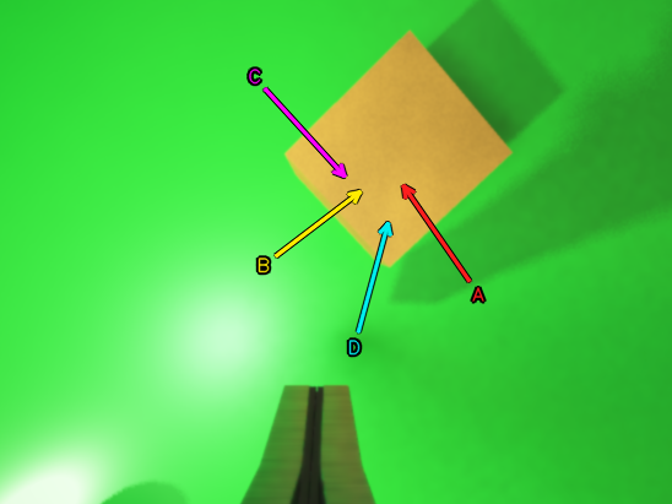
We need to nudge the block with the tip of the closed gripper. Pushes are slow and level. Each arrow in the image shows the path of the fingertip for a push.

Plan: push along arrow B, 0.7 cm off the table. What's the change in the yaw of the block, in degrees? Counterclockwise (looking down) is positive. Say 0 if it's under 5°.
0
